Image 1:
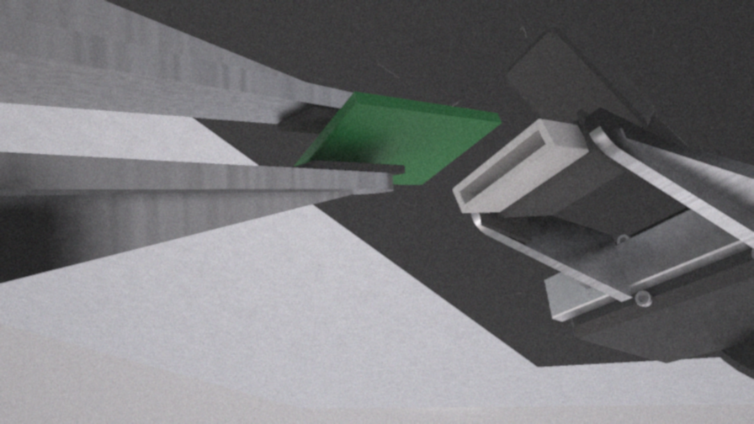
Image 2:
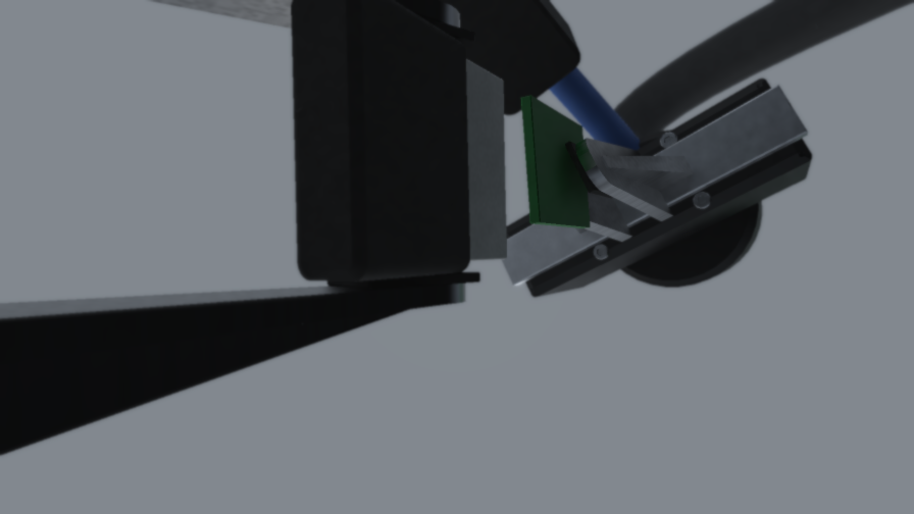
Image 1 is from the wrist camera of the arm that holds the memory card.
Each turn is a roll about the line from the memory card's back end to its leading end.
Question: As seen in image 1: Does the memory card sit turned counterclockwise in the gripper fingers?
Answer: Yes

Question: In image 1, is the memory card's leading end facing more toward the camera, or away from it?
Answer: Away

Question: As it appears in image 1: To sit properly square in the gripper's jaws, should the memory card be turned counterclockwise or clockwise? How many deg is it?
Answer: Clockwise, 22 deg

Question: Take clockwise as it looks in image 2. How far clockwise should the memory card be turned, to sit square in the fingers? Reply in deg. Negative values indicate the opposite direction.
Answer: -22
